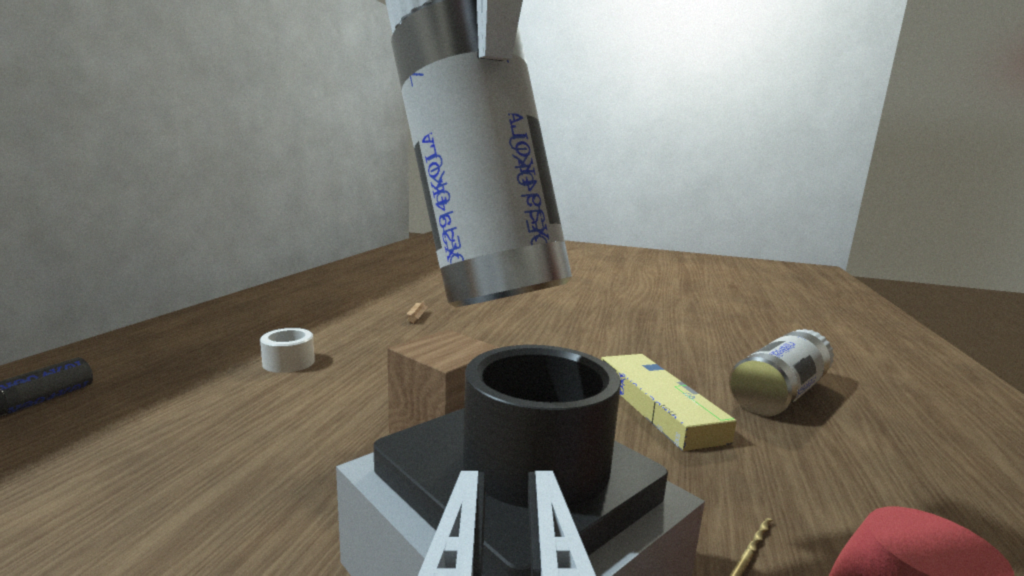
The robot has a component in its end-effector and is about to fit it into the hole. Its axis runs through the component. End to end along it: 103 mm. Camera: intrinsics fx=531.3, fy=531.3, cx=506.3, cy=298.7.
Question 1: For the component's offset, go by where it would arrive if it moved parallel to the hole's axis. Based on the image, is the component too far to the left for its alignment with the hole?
Yes

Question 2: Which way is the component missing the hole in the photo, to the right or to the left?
It's missing it to the left.

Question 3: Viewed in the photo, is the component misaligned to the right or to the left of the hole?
Left

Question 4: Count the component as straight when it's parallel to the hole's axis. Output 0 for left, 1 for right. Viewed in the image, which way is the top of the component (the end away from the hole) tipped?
0

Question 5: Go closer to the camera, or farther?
Farther.

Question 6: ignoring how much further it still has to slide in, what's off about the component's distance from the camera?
it's too close

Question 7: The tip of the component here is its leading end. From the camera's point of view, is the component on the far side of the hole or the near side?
The near side

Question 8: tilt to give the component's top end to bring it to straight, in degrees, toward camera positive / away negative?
+14°
